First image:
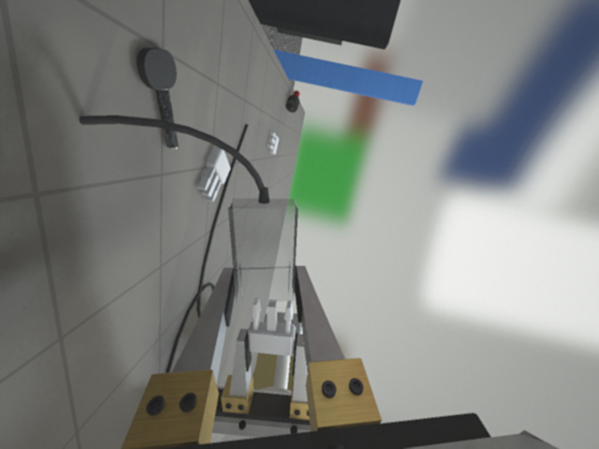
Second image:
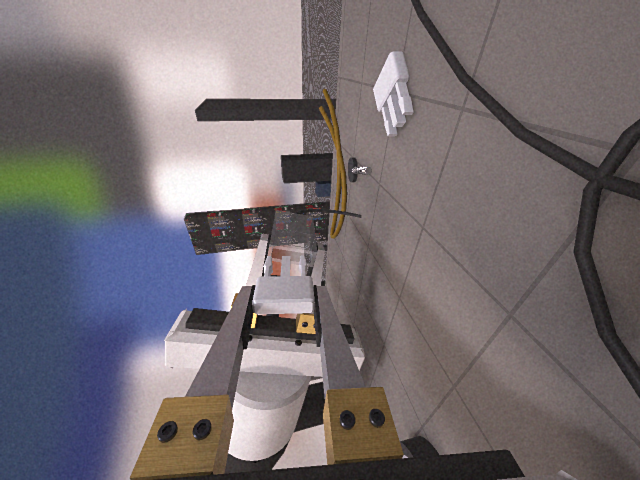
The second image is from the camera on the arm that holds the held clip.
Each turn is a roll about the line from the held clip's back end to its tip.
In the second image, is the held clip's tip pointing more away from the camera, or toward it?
Away
